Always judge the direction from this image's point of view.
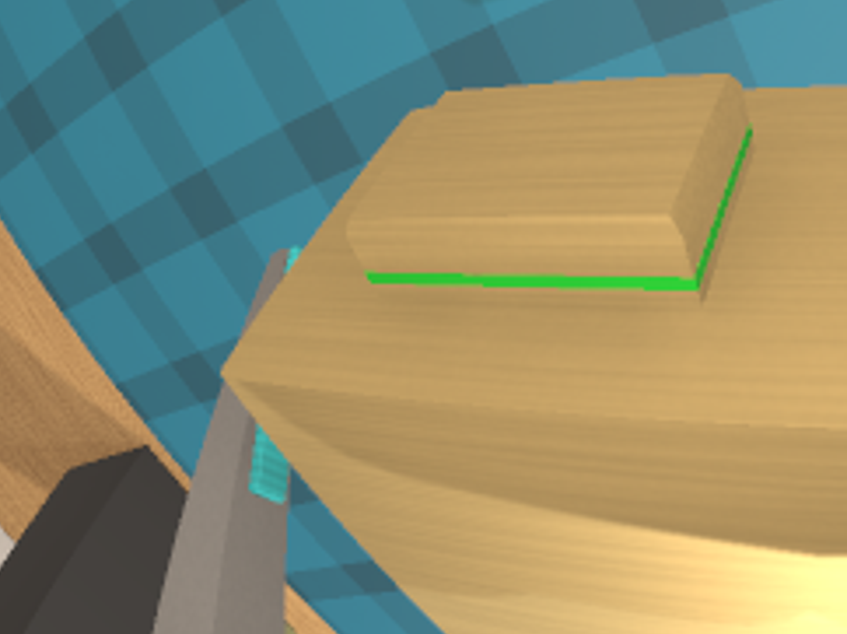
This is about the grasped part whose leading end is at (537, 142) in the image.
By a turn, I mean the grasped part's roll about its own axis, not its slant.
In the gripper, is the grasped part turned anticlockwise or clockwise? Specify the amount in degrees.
8° clockwise
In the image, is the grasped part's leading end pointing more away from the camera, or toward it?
toward
